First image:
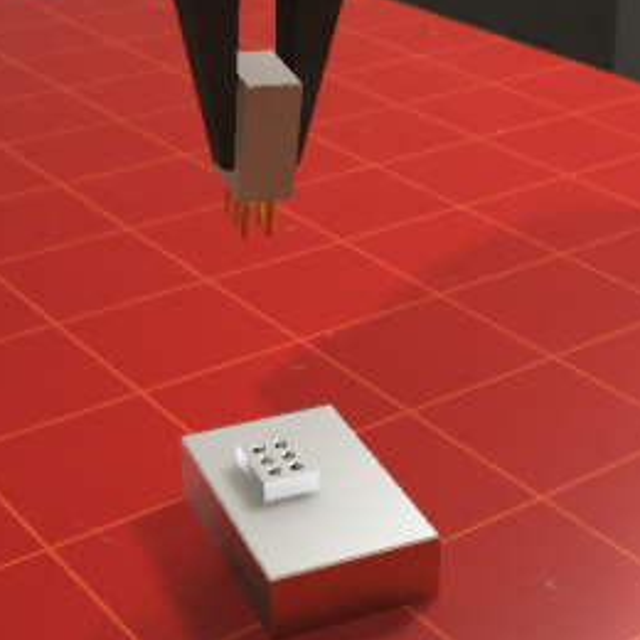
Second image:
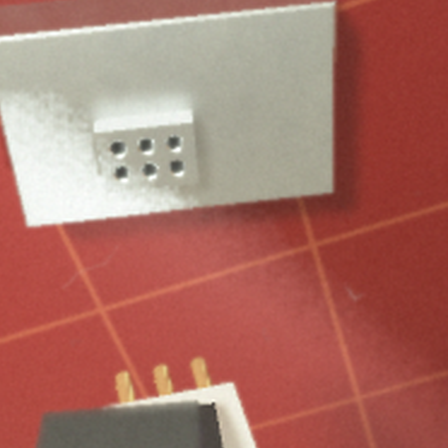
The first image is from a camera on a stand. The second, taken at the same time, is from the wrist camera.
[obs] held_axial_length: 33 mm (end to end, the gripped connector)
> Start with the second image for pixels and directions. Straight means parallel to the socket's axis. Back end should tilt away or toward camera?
away
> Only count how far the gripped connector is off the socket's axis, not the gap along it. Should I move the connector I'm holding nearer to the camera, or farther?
I should move it nearer.
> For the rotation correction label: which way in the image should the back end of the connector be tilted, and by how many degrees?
Left, 6°
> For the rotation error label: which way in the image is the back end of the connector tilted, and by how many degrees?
Right, 6°
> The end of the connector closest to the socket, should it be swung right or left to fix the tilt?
It should be swung right.
